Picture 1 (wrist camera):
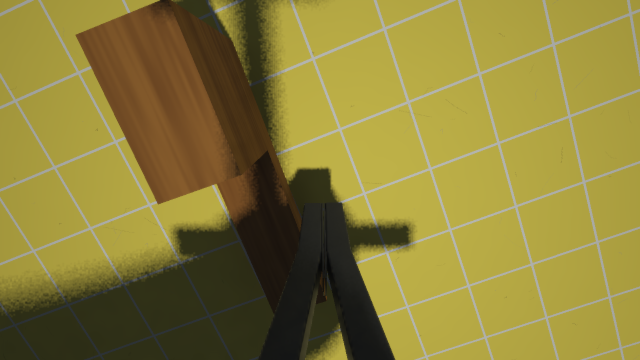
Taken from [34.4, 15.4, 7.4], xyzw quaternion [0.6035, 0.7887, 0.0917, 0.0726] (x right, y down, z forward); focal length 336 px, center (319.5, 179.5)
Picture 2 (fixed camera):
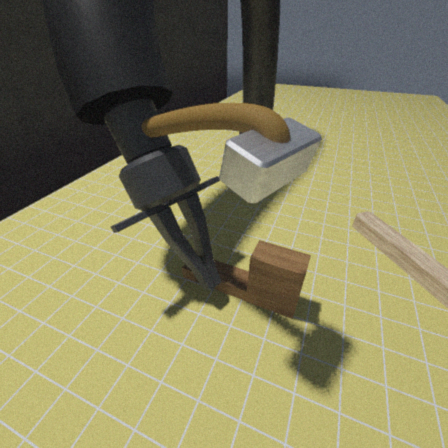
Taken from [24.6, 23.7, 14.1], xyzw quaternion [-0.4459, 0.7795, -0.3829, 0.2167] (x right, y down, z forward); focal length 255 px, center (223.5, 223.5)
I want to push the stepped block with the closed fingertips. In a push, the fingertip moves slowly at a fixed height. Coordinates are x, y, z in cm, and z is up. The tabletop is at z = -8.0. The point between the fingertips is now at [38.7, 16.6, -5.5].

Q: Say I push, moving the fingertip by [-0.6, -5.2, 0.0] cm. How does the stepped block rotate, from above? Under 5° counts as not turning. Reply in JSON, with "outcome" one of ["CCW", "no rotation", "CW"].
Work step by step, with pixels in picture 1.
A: The push goes from [323, 213] to [198, 167].
In picture 1, it goes mostly left.
The center of mass is at [226, 148].
The push's line passes below the center of mass.
Pushing left, below the center of mass, turns it clockwise.
Answer: {"outcome": "CW"}

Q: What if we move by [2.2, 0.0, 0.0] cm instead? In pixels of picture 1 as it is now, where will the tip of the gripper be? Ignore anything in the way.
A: [309, 260]

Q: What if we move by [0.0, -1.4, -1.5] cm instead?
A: [293, 194]

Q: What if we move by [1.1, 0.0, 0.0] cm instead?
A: [316, 238]

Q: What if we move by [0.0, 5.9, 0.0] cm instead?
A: [460, 248]
